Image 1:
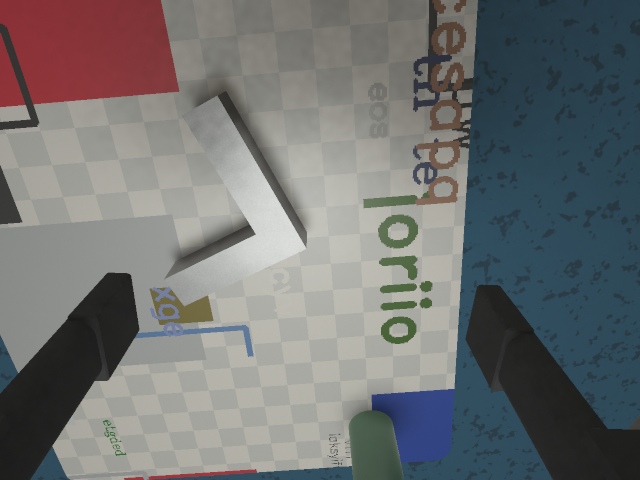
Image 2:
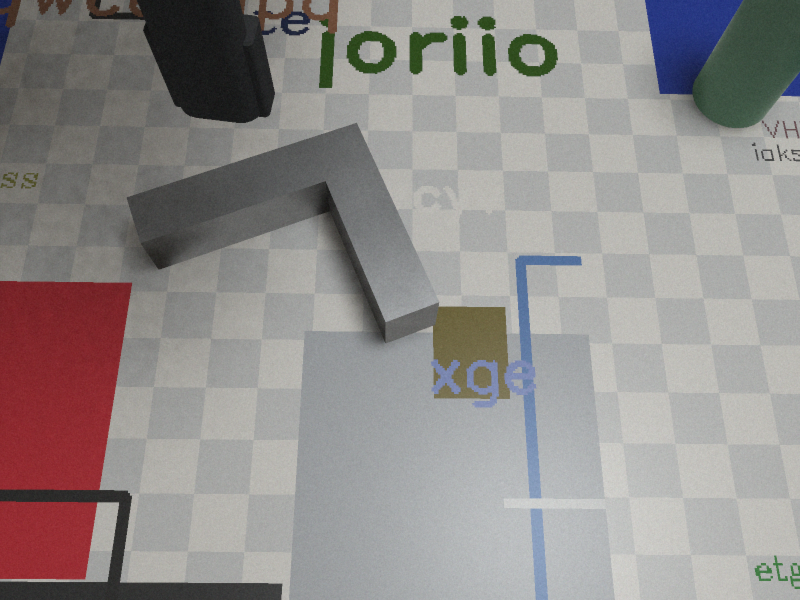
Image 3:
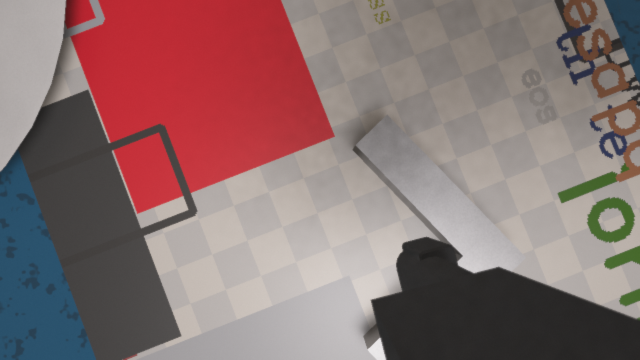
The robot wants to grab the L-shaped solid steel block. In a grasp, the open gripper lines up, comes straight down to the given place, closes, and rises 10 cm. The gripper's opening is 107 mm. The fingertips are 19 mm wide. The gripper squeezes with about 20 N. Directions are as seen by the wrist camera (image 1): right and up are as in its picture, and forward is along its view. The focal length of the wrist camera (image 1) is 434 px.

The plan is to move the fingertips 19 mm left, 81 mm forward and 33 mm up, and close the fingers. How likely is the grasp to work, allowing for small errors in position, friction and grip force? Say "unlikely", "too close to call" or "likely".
too close to call
